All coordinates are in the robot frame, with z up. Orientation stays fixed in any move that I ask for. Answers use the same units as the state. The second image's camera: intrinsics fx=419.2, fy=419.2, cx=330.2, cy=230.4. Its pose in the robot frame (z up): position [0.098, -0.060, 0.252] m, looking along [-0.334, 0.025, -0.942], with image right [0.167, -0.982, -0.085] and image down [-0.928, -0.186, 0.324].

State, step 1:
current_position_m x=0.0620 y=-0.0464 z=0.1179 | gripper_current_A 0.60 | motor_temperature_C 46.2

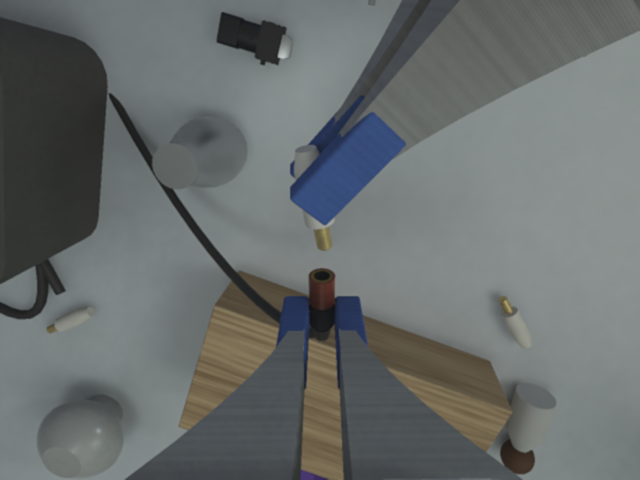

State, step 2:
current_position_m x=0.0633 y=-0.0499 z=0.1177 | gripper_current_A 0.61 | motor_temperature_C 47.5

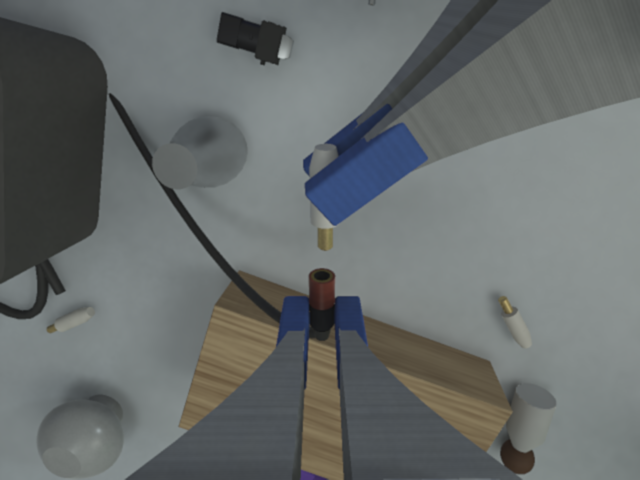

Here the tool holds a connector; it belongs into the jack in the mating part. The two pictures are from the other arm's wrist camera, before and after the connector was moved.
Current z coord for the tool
0.1177 m
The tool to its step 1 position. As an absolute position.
x=0.0620 y=-0.0464 z=0.1179
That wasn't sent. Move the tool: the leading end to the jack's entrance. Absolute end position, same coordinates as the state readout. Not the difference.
x=0.0521 y=-0.0505 z=0.1174
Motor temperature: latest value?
47.5 C
